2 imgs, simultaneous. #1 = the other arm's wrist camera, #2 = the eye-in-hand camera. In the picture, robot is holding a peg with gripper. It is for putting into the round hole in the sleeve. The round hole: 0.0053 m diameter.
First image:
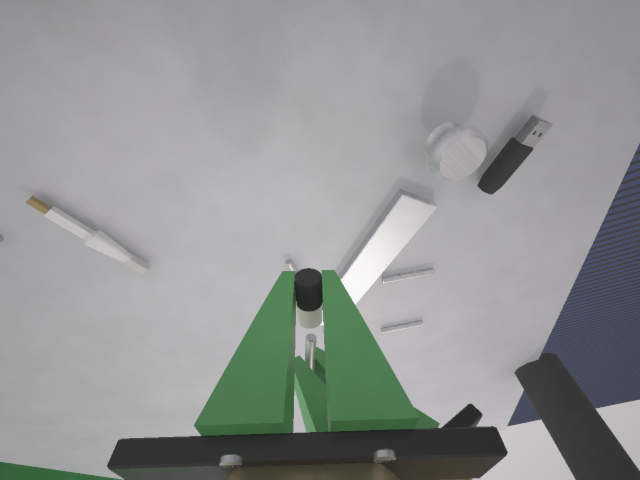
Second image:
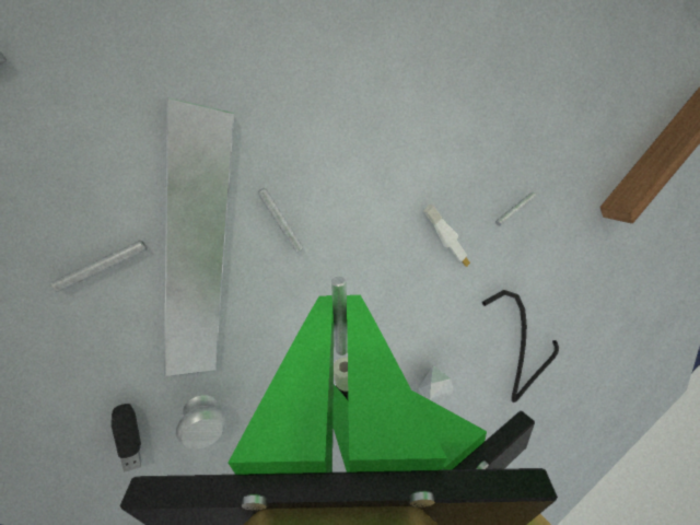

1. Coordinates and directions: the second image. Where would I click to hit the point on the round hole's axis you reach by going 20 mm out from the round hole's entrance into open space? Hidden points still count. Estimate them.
x=339, y=337
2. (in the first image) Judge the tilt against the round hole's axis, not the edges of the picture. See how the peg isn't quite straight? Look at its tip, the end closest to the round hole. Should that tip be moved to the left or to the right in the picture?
Left
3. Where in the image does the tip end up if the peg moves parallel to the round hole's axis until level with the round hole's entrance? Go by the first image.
x=310, y=319
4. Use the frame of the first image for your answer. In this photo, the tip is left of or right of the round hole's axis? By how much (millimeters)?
0 mm
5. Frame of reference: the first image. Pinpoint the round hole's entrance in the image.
x=310, y=319
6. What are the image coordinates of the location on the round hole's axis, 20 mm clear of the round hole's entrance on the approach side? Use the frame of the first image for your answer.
x=311, y=349
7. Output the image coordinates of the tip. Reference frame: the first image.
x=311, y=336
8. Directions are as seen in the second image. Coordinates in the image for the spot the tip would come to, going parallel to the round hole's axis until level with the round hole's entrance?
x=344, y=366
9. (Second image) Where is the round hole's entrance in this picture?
x=344, y=366
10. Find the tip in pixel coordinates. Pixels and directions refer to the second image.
x=341, y=350
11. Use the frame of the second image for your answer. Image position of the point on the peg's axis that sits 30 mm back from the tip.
x=339, y=297
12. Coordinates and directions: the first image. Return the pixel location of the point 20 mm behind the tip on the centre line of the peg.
x=309, y=365
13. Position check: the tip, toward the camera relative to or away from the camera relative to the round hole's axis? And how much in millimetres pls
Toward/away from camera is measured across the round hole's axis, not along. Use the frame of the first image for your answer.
0 mm
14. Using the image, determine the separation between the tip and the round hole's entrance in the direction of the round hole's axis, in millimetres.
11 mm
